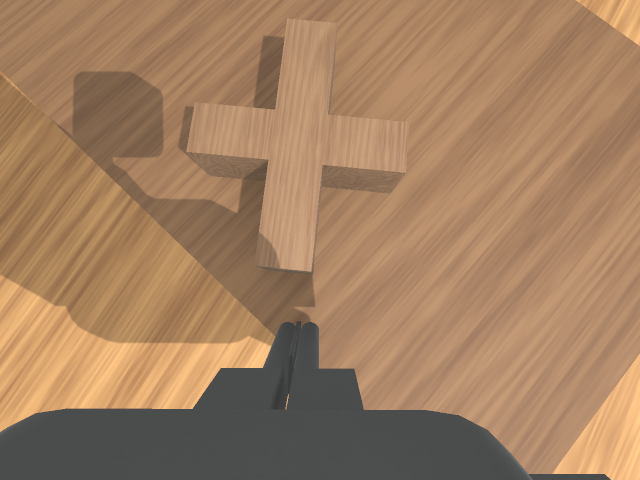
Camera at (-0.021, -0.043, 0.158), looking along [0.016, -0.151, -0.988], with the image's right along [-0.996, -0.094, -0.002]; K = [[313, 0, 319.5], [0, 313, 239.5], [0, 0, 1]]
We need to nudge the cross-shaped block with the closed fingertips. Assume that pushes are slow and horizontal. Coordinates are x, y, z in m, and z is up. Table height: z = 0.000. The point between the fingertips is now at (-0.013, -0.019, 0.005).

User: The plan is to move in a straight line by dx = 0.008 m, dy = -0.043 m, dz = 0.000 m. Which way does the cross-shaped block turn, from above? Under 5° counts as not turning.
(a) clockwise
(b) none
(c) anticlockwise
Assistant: b

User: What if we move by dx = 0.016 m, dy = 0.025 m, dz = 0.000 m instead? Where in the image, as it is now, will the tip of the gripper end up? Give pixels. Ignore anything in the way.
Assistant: (258, 391)
